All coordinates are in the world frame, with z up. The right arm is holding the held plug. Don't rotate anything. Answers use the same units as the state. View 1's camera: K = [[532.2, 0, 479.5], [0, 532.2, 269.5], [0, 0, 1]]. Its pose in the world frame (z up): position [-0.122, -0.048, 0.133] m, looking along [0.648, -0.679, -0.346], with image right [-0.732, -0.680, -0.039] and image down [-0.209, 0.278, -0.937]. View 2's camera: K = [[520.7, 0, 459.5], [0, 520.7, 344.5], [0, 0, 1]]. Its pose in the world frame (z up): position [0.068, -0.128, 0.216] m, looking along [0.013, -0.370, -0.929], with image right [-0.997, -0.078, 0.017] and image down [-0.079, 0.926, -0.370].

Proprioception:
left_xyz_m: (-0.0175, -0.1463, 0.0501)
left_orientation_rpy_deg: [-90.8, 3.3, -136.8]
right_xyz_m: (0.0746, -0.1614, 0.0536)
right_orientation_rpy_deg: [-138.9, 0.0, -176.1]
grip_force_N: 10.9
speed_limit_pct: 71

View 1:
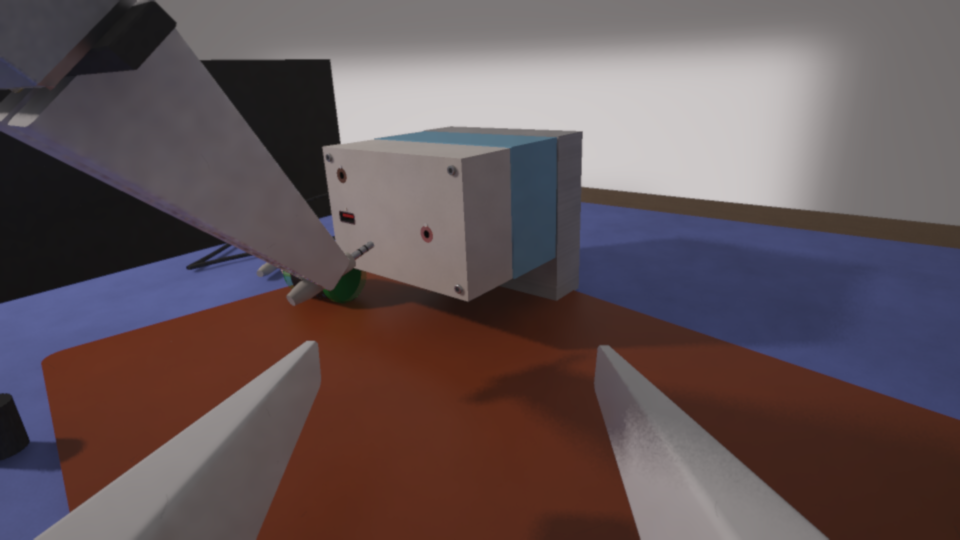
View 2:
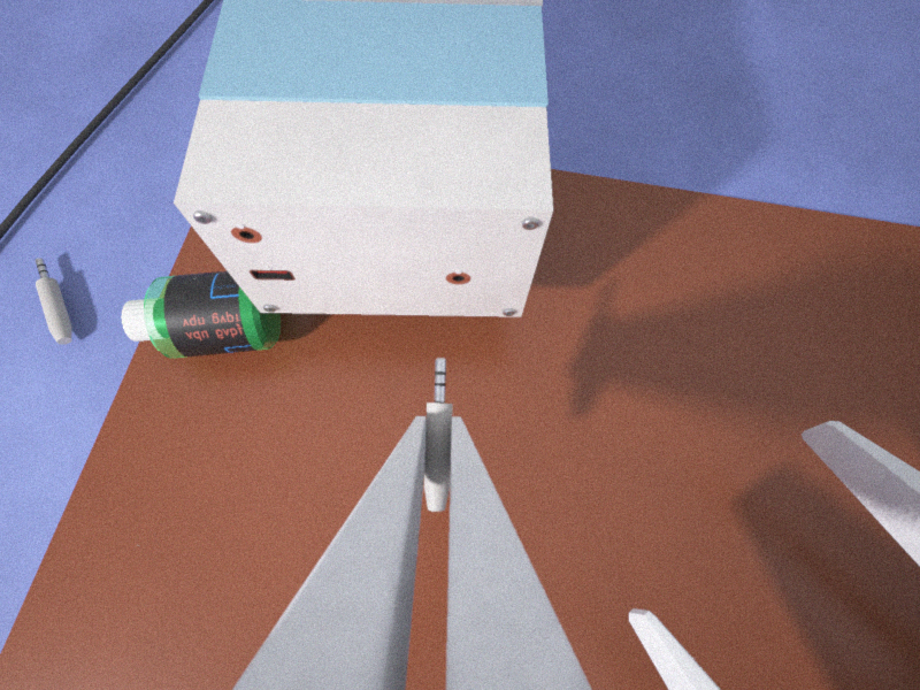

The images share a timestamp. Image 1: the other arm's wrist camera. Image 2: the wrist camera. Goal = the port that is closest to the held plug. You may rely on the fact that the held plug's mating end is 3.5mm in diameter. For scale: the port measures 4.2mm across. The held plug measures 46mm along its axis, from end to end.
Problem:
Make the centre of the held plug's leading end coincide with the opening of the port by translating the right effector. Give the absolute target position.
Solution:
(0.0715, -0.1917, 0.0512)
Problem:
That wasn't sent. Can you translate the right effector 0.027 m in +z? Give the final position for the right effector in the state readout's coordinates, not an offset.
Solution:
(0.0746, -0.1614, 0.0806)
